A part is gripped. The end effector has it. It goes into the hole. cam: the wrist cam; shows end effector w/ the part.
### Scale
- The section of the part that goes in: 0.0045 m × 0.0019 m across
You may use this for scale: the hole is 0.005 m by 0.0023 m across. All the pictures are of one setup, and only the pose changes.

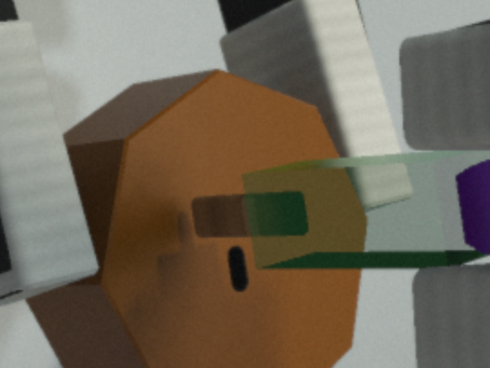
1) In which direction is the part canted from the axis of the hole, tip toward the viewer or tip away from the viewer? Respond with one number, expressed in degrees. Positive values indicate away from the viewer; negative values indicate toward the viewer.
-2
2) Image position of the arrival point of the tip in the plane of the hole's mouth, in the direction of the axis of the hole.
x=184, y=218
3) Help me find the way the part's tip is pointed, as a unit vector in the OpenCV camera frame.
[-0.68, 0.07, 0.73]

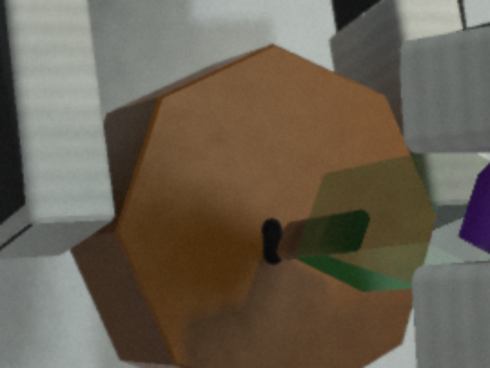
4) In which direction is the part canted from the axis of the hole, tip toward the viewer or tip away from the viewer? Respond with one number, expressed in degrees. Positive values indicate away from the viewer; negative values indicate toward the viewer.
0
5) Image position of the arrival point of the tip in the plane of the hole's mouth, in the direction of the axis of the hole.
x=281, y=241
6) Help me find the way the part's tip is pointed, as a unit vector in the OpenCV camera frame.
[-0.43, 0.13, 0.89]

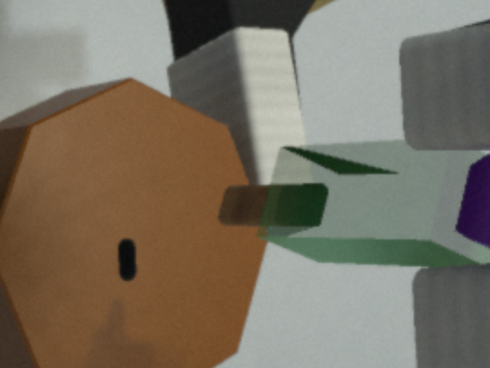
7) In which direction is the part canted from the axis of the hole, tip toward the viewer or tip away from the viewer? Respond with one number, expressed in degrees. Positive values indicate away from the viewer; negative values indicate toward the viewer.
-1
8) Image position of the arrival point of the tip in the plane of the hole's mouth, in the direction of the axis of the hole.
x=115, y=212
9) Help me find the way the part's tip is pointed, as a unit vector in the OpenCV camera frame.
[-0.60, 0.04, 0.80]

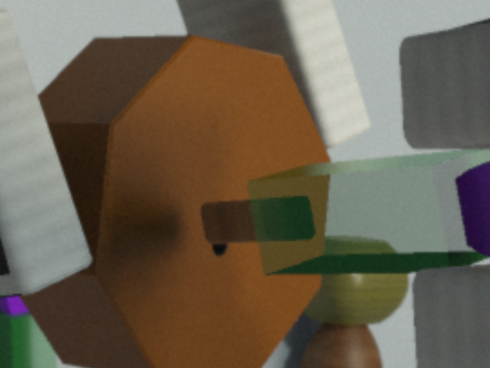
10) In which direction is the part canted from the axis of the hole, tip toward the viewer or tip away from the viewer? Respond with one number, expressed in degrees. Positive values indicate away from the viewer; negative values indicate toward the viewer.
8
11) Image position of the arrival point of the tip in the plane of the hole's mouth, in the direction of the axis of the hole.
x=185, y=221
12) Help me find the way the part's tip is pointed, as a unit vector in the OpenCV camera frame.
[-0.65, 0.08, 0.75]

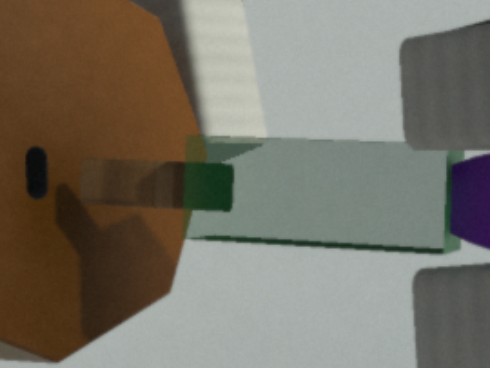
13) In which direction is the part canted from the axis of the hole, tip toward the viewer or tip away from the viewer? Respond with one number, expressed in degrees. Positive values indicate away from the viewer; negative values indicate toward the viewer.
-29
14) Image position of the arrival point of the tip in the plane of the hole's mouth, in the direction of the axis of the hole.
x=61, y=183
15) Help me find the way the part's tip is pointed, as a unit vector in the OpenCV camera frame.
[-0.94, -0.03, 0.33]

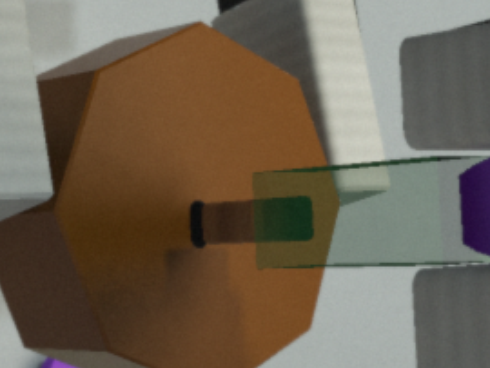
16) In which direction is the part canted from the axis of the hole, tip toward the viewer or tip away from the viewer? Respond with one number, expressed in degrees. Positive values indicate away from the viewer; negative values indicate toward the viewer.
0
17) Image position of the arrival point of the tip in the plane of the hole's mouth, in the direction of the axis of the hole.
x=199, y=224
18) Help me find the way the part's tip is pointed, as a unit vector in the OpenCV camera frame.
[-0.65, 0.08, 0.75]

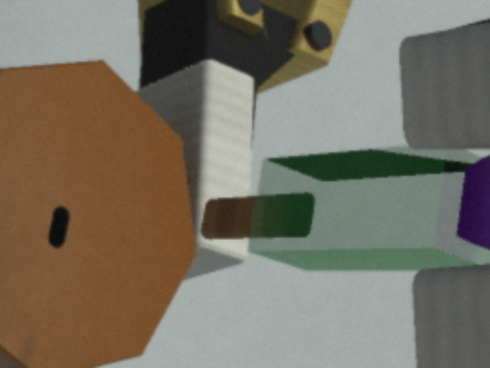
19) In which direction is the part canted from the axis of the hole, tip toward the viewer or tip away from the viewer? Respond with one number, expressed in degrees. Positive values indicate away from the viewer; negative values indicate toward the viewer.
0
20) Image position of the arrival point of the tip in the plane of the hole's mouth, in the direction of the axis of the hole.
x=58, y=227
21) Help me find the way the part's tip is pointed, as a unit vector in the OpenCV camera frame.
[-0.65, 0.07, 0.76]

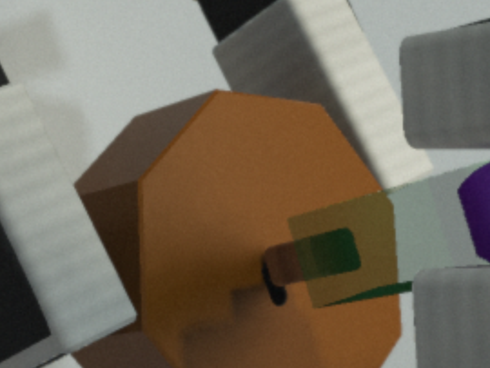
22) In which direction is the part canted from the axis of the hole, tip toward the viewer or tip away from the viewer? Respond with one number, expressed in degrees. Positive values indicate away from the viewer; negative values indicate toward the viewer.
10
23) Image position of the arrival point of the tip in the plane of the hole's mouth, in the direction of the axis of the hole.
x=268, y=267
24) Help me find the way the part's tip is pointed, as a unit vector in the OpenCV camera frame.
[-0.47, 0.19, 0.86]
